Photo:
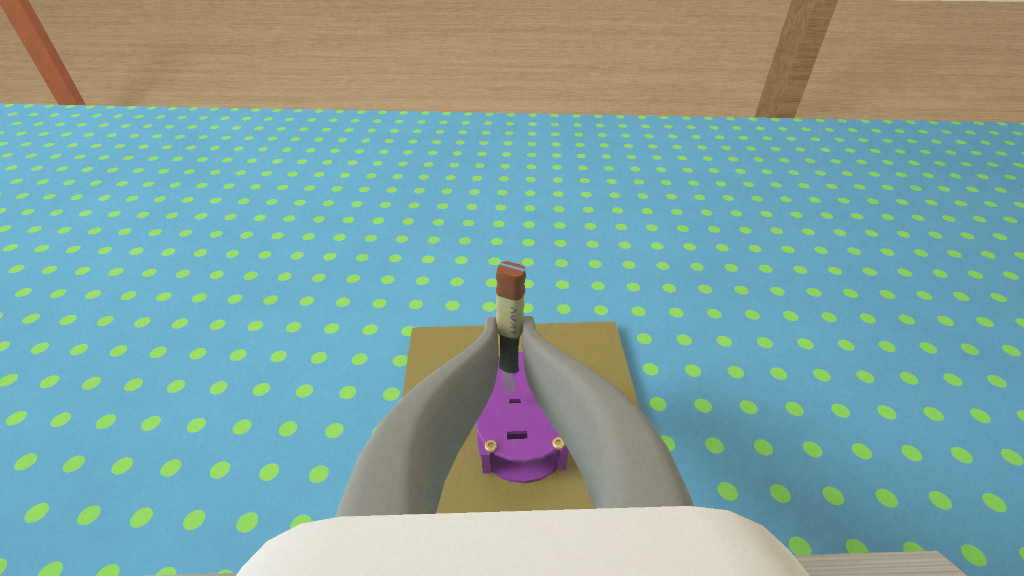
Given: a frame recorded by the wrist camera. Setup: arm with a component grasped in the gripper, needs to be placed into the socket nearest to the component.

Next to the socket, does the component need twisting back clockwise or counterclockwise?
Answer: counterclockwise

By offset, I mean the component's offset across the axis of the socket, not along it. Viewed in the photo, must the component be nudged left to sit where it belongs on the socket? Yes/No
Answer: No

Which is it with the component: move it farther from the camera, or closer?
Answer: Move it farther from the camera, 1.8 mm.

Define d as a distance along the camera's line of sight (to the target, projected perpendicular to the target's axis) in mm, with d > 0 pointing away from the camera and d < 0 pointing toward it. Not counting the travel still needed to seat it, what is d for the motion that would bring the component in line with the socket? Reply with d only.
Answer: 1.8

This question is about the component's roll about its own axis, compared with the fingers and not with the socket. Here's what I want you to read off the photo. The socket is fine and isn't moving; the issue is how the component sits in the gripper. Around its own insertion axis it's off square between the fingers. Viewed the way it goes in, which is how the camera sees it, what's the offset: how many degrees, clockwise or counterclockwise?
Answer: 23.5 degrees clockwise
